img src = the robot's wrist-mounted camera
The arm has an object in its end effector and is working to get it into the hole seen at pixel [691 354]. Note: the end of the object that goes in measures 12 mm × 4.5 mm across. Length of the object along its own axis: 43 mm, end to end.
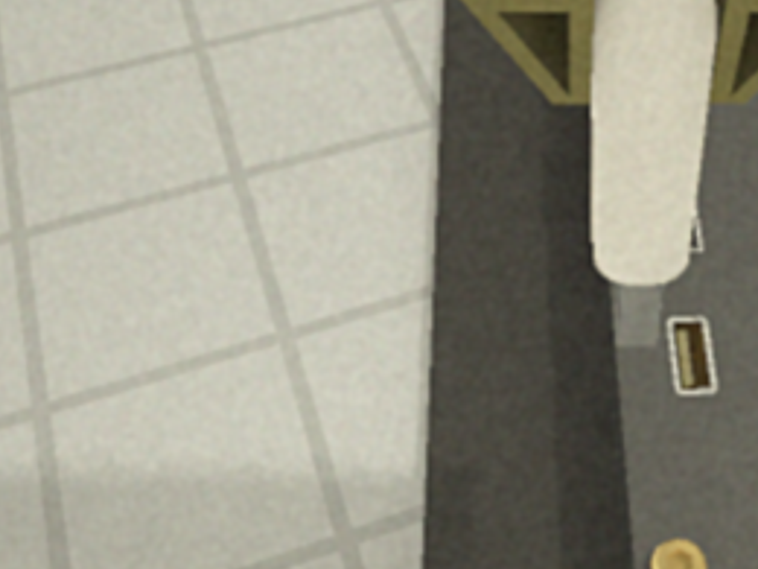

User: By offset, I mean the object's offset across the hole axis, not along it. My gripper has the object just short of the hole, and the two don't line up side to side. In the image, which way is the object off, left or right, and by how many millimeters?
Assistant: Left, 8.1 mm
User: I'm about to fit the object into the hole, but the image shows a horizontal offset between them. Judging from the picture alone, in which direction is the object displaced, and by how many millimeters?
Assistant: Left, 8.1 mm.
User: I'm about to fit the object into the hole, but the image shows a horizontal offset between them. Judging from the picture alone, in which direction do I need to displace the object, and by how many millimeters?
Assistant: Right, 8.1 mm.
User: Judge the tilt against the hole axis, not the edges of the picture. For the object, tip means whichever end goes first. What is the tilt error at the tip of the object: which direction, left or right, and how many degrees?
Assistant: Right, 2°
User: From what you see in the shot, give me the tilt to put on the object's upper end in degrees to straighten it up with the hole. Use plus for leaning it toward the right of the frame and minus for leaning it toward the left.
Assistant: 2°
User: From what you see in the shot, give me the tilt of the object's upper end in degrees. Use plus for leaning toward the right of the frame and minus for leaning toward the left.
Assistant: -2°
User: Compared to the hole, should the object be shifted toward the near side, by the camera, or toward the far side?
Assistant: Toward the far side, 12.1 mm.
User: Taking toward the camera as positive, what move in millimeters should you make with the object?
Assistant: -12.1 mm
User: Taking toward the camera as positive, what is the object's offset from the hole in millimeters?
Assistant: 12.1 mm
